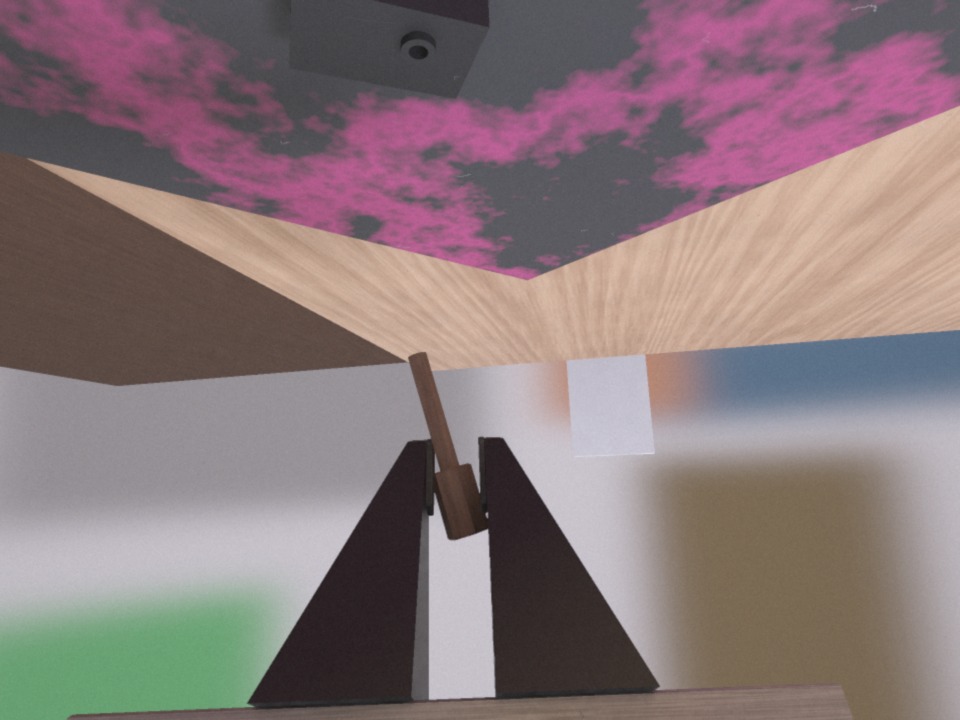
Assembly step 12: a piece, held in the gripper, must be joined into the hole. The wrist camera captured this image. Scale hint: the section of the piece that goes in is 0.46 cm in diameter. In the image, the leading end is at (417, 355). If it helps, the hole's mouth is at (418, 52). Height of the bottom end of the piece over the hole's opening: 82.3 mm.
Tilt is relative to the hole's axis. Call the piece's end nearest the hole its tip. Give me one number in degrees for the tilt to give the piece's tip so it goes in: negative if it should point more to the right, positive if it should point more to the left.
-15°
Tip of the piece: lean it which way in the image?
Right
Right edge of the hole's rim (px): (428, 52)
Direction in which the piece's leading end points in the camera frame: [-0.29, -0.93, 0.21]
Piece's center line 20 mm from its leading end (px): (440, 435)
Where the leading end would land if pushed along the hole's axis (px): (411, 52)
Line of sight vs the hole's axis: 51°
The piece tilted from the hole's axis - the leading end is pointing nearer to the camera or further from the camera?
Further
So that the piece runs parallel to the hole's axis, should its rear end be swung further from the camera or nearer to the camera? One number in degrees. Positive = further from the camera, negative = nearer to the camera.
3
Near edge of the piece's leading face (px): (416, 352)
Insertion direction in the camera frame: [-0.04, -0.98, 0.19]
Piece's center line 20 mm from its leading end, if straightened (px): (418, 439)
